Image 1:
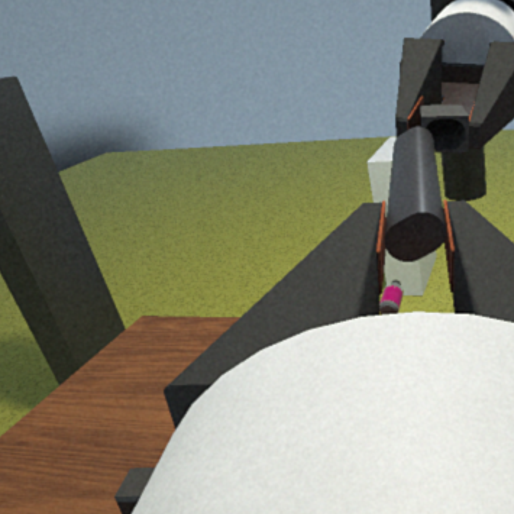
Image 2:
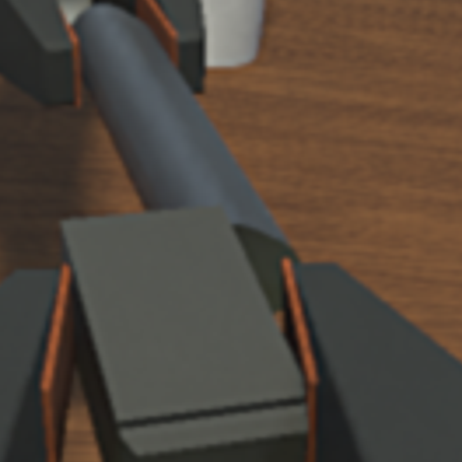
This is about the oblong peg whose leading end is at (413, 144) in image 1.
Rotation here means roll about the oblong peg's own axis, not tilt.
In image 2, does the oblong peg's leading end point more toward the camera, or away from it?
toward

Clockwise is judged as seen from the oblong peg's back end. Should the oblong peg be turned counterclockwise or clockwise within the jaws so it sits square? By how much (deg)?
31° clockwise
